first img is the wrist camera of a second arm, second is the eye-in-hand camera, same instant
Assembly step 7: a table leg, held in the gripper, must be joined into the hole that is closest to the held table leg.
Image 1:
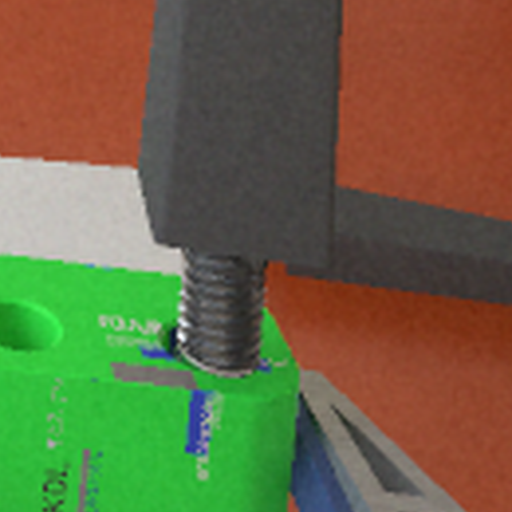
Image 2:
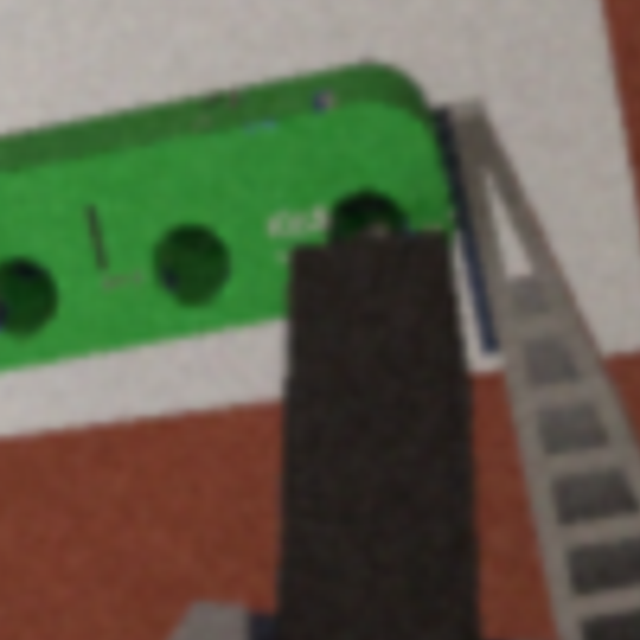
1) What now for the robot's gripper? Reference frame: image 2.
Move the table leg 0.1 cm left and 0.4 cm to the near side. Then slide it straight in.
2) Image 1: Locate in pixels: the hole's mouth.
x=205, y=346
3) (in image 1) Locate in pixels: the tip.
x=217, y=354
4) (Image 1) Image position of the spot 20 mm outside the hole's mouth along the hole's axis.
x=220, y=184
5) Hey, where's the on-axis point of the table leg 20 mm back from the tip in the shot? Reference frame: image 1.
x=230, y=188
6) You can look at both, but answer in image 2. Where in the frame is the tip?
x=379, y=263
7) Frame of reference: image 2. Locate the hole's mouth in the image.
x=368, y=230
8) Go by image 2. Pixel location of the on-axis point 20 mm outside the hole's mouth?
x=371, y=293
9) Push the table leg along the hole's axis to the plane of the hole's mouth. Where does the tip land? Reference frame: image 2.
x=378, y=259
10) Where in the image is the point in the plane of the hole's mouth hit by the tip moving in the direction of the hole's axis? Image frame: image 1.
x=216, y=365
